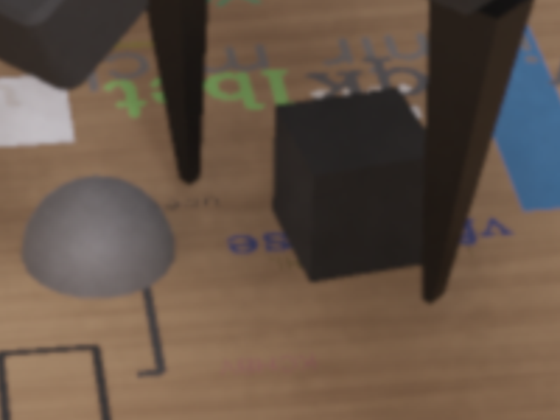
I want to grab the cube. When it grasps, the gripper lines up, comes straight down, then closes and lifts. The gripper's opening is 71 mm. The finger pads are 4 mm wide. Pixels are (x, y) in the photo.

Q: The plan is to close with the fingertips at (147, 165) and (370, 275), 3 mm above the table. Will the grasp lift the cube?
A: No
